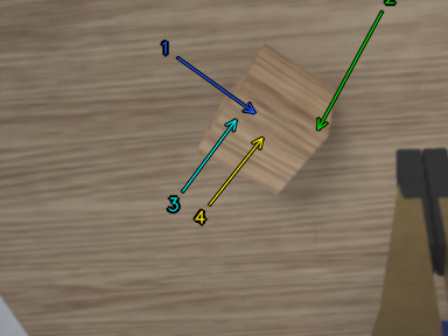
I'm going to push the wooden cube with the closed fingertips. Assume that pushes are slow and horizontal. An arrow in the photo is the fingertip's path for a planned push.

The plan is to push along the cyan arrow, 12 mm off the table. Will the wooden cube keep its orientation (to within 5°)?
No.
